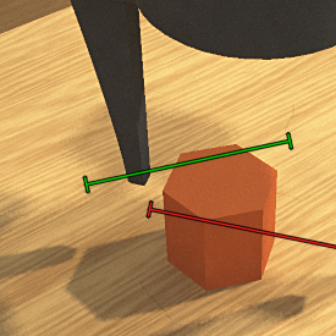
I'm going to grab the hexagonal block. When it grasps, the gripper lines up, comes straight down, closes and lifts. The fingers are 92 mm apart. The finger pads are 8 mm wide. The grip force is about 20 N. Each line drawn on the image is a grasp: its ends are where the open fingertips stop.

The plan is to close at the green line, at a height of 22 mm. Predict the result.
The fingers miss it, and close on air.
